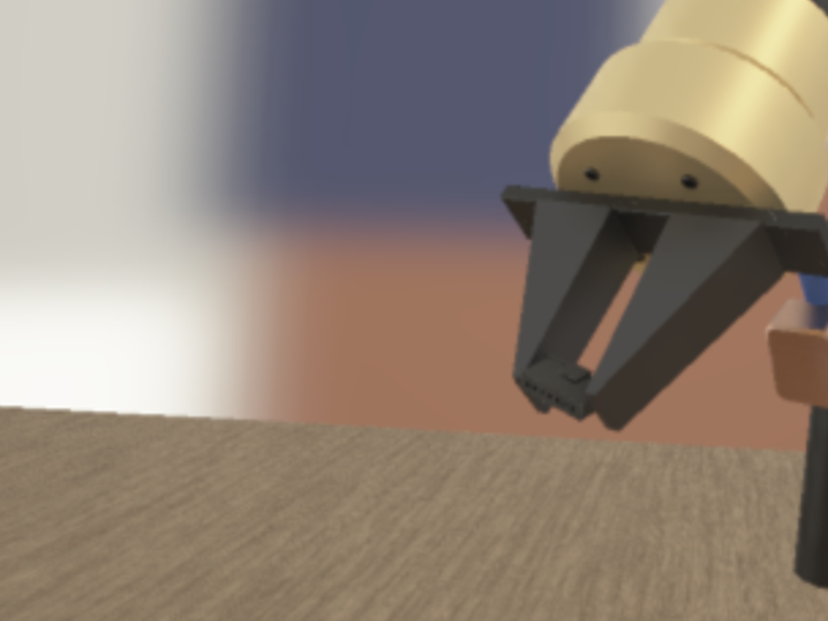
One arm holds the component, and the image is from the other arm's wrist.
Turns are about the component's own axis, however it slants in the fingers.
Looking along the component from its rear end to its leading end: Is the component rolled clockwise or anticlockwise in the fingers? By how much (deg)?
anticlockwise, 16°
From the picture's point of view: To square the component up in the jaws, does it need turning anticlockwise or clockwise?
anticlockwise
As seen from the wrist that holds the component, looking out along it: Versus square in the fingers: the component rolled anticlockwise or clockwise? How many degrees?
anticlockwise, 16°
